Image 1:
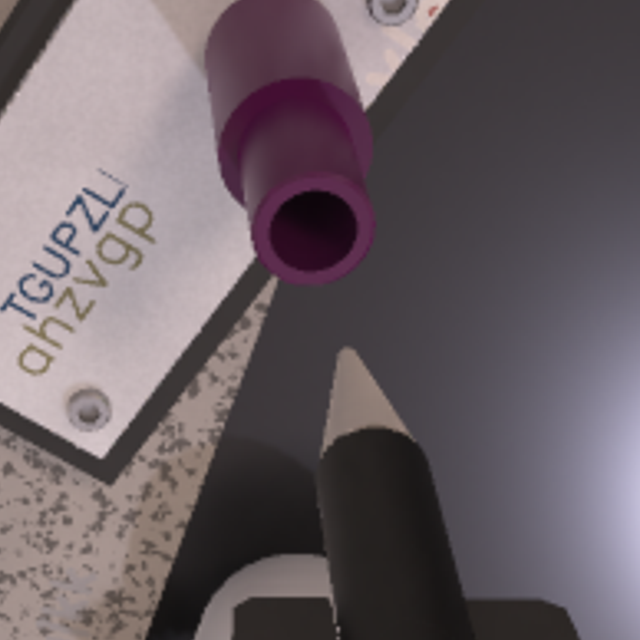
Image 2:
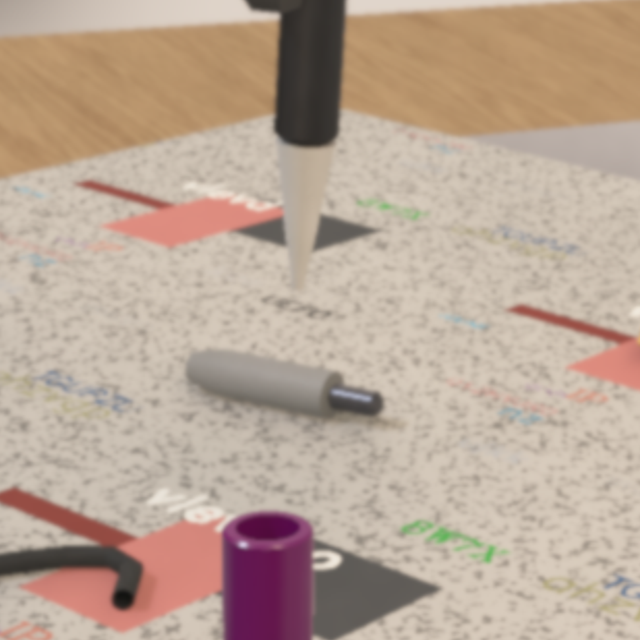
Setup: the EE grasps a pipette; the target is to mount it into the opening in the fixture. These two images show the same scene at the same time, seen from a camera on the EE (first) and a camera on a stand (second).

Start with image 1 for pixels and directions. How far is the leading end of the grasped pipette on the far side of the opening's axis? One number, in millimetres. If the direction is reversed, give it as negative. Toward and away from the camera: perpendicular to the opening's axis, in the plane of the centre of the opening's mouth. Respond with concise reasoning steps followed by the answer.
Image 1: leading end at (347, 356), opening at (313, 231)
Image 2: leading end at (297, 288), opening at (267, 527)
Let g be the gap along the axis, d the offset away from image 1's camera, and s the offset to the right in image 1
s ≈ 0.4 mm
In image 1 it looks 9.8 mm out along the axis: 0.42 g + 0.91 d = 9.8
In image 2 it looks 28.2 mm out along the axis: 0.91 g + 0.09 d - 0.39 s = 28.2
Solving: g = 31.5 mm, d = -3.8 mm
So: -3.8

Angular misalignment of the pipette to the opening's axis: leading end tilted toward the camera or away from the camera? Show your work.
Leading end at (347, 356)
30 mm back along its center line: (389, 560)
If it were straight, that would be at (398, 577)
The difference has a component of 18.3 px toward the camera
At about 13.09 px/mm, that's 18.3 / 13.09 = 1.4 mm
Its back end leans asin(1.4 / 30) = 3° that way, so its leading end points away from the camera
So: Away

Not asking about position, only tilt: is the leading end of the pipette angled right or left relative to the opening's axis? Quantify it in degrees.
Right, 1°
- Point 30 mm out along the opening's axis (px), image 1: (349, 389)
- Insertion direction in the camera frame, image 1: [0.04, -0.54, 0.84]
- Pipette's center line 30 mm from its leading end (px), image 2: (311, 42)
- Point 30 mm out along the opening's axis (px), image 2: (268, 296)
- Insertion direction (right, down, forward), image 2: [-0.04, 0.95, 0.29]
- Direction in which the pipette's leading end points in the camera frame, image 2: [-0.09, 0.95, 0.29]
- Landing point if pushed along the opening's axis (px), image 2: (296, 531)
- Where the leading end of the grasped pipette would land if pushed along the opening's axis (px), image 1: (309, 193)
